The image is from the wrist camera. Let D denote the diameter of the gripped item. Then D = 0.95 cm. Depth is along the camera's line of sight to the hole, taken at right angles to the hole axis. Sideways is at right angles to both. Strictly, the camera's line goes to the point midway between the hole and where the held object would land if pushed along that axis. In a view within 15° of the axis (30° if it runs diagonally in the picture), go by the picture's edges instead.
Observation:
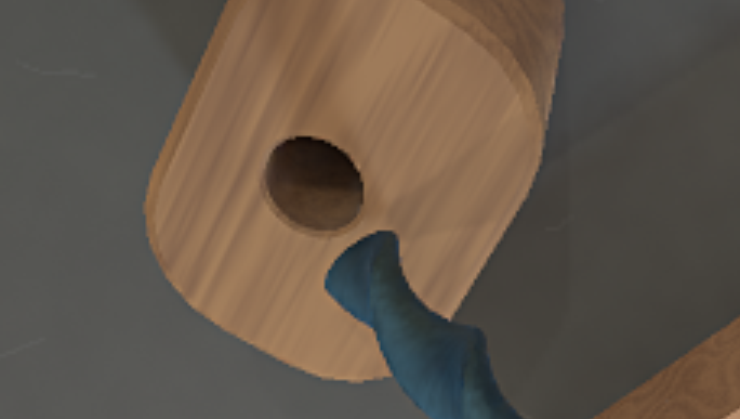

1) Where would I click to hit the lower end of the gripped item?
(361, 262)
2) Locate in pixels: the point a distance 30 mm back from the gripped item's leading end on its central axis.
(470, 392)
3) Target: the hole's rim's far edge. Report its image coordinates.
(299, 227)
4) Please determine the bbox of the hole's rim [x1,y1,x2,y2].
[263, 138, 363, 233]
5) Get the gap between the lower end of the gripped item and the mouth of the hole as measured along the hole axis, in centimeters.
0.39 cm
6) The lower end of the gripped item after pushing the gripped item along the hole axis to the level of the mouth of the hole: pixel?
(367, 245)
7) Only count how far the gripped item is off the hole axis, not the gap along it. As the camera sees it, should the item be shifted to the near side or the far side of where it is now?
the near side
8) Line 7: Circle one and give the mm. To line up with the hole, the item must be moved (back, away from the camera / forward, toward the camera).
Forward, toward the camera, 3.3 mm
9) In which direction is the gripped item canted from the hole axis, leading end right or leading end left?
Left
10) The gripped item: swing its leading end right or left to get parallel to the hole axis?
Right
